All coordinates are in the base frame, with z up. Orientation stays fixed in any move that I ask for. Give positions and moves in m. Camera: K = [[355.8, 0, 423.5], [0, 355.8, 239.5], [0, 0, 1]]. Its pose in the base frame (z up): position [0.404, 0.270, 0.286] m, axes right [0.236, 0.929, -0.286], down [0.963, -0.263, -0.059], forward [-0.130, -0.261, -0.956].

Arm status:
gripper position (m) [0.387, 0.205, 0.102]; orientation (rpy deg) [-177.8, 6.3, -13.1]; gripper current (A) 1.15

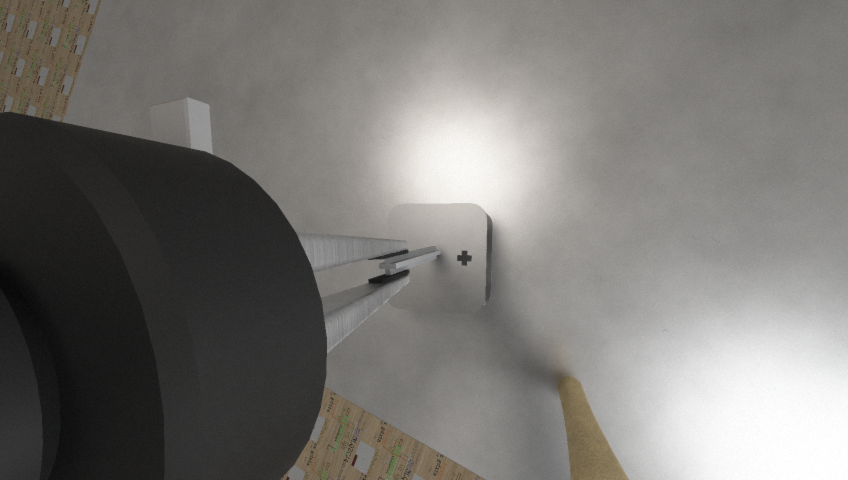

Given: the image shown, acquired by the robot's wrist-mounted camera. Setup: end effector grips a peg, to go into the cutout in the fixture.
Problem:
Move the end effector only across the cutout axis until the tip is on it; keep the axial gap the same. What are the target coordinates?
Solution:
[0.396, 0.224, 0.102]
